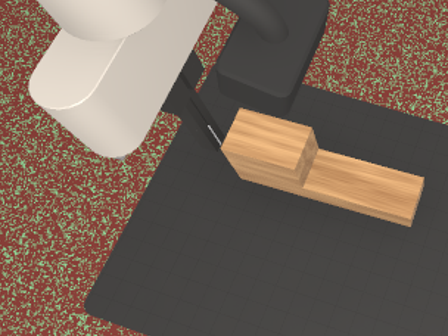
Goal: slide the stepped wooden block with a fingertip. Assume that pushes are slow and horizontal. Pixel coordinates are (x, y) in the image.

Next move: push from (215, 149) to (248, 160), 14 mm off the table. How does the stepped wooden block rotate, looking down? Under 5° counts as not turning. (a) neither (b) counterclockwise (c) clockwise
a
